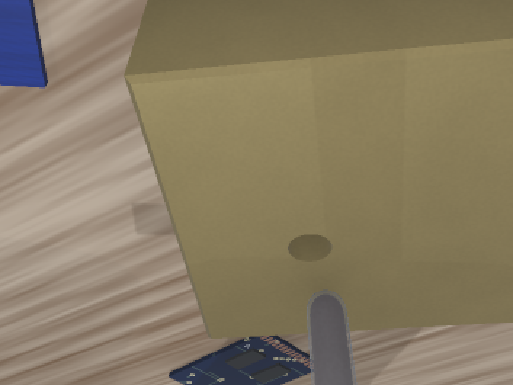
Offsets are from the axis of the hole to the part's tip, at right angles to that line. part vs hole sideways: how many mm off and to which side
2.2 mm, right
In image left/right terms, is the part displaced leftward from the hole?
No
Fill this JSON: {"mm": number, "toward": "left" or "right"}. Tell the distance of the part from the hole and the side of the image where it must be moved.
{"mm": 2.2, "toward": "left"}
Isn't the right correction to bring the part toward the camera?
Yes
